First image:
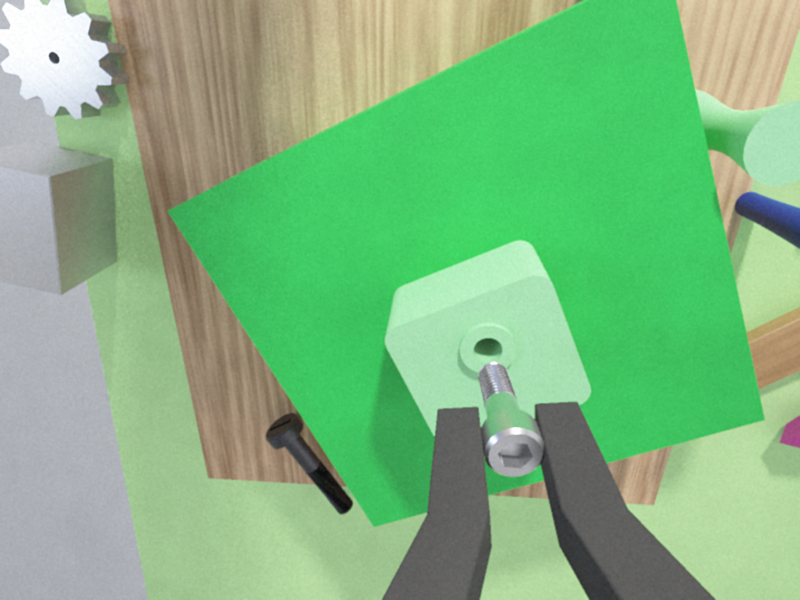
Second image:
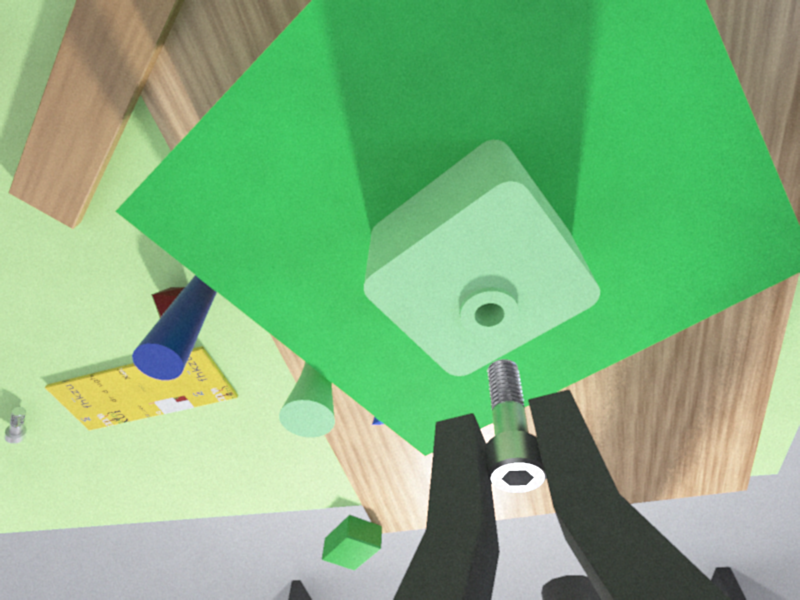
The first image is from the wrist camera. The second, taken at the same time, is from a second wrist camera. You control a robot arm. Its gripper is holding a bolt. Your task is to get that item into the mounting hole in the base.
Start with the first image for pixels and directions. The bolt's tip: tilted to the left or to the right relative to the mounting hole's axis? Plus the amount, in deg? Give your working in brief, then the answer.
Tip at [492, 374]
30 mm back along its center line: [514, 451]
If it were straight, that would be at [506, 456]
The difference has a component of 8.2 px to the right
At about 4.95 px/mm, that's 8.2 / 4.95 = 1.7 mm
Its rear end leans asin(1.7 / 30) = 3° that way, so its tip points to the left
Answer: 3° left

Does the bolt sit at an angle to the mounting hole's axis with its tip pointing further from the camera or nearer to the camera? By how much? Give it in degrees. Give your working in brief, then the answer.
If it were straight, the bolt would be seen about 34° from end-on
It's seen about 32° from end-on
Its rear end leans 34 - 32 = 2° nearer to the camera, so its tip points further from the camera
Answer: 2° further

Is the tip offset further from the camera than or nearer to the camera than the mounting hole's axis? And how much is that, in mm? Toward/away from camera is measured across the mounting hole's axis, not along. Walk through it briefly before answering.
The first image: tip at [492, 374], mounting hole at [487, 350]
The second image: tip at [502, 368], mounting hole at [489, 315]
Let g be the gap along the axis, d the offset away from the first image's camera, and s the offset to the right in the first image
s ≈ 0.2 mm
In the first image it looks 6.4 mm out along the axis: 0.52 g + 0.86 d = 6.4
In the second image it looks 14.2 mm out along the axis: 0.62 g - 0.76 d + 0.17 s = 14.2
Solving: g = 18.4 mm, d = -3.7 mm
Answer: 3.7 mm nearer
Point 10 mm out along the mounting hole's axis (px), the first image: [491, 368]
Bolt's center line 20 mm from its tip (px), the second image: [511, 433]
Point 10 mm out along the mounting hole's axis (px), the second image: [494, 338]
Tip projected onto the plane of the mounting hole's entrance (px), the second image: [493, 324]
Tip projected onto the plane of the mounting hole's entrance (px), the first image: [486, 339]

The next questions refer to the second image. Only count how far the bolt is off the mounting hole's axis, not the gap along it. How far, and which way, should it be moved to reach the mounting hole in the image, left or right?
0.6 mm left

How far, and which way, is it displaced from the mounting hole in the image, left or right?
0.6 mm right
